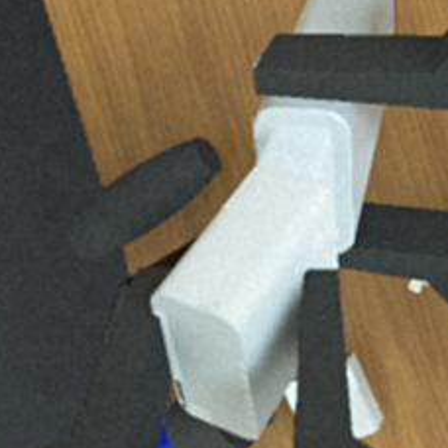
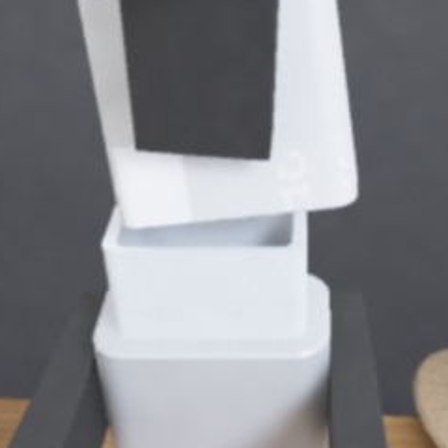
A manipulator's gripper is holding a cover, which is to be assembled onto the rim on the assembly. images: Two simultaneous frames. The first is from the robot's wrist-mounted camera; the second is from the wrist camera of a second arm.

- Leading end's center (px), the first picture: (298, 238)
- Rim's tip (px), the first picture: (287, 237)
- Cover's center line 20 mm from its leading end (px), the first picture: (242, 319)
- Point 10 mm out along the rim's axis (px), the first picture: (276, 272)
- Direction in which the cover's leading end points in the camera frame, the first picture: [0.45, -0.60, 0.66]
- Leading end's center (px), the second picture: (242, 200)
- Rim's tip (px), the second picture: (207, 224)
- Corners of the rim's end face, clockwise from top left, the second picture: (117, 200), (306, 200), (305, 250), (100, 250)
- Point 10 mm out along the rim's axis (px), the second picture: (202, 168)
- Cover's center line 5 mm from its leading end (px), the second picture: (237, 167)
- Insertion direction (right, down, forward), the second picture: [0.00, 0.86, 0.52]
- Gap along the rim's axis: 6.9 mm
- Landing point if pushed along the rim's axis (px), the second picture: (244, 240)
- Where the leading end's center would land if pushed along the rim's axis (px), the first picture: (305, 215)

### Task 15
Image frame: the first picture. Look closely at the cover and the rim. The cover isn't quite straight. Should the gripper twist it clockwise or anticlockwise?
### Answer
anticlockwise

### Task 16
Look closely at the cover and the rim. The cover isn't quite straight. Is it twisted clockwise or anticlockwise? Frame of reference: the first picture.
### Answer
clockwise

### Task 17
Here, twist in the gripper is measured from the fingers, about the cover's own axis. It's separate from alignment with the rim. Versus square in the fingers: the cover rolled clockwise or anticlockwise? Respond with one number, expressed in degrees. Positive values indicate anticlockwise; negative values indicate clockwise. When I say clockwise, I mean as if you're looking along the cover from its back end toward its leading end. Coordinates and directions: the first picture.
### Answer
+3

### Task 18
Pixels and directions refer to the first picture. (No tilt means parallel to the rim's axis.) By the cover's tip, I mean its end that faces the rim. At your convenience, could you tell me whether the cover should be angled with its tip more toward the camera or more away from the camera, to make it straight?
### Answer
Away

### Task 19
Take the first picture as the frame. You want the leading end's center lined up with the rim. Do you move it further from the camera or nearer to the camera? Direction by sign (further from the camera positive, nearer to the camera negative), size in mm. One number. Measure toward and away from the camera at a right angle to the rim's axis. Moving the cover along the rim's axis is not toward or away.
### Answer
+6.7

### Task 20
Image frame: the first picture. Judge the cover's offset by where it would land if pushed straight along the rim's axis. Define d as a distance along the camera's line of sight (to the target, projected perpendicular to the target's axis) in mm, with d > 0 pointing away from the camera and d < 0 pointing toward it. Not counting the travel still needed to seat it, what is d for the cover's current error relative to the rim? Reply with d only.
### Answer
-6.7

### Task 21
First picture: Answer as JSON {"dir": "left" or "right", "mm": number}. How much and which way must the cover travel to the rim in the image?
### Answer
{"dir": "left", "mm": 1.9}

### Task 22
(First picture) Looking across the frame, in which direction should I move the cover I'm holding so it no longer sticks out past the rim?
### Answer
To the left.

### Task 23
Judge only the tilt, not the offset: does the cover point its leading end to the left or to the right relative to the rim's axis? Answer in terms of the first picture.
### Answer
Right

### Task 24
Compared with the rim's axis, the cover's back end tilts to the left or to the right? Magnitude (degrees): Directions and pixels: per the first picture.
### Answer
Left, 14°

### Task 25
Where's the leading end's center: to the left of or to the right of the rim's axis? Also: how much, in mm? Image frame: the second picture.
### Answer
Right, 5.3 mm

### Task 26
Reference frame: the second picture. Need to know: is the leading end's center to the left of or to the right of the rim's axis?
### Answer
Right

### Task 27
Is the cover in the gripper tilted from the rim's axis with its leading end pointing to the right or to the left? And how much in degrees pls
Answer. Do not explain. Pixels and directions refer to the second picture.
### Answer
Right, 5°

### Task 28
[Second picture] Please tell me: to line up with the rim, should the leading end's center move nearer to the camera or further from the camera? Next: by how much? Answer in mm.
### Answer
Further, 4.5 mm
